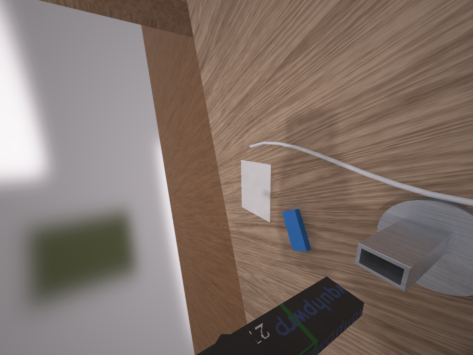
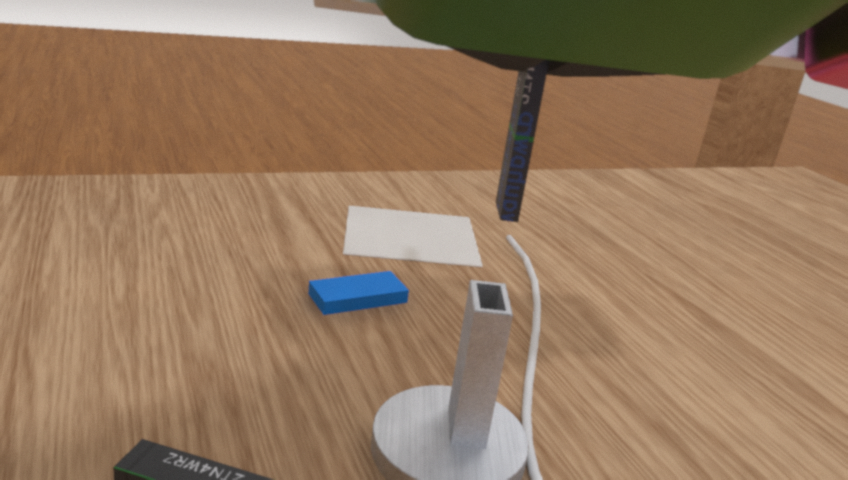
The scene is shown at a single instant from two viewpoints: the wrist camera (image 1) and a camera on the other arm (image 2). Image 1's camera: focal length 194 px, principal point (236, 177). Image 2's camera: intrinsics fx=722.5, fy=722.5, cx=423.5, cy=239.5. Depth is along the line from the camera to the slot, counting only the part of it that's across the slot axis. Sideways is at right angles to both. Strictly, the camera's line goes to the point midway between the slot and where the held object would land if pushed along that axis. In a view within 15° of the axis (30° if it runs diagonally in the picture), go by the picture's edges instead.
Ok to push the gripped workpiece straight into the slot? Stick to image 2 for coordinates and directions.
Yes. It's lined up and straight, so push it straight in.

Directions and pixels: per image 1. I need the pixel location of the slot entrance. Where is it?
(379, 265)

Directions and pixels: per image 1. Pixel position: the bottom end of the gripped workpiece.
(343, 294)

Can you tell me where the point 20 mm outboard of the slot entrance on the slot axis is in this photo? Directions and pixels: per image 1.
(358, 280)

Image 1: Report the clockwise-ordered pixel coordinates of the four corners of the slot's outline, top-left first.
(361, 248), (404, 269), (400, 285), (358, 262)

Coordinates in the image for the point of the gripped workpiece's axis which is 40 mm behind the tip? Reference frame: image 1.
(270, 347)

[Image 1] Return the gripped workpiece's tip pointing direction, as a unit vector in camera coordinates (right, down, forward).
[0.86, -0.12, 0.50]

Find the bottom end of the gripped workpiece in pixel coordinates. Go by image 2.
(506, 212)

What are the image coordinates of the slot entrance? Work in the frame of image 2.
(490, 296)

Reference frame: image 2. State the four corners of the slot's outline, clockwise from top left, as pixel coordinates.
(476, 282), (500, 285), (506, 311), (480, 308)

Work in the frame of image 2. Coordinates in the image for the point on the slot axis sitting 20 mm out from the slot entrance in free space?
(500, 245)

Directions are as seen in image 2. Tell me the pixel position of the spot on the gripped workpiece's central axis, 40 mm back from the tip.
(527, 95)

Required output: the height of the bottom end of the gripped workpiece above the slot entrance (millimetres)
33 mm

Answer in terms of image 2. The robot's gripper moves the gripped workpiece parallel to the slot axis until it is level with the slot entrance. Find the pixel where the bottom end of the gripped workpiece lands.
(490, 297)

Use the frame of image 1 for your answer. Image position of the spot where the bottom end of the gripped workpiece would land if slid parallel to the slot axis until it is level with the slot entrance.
(381, 266)
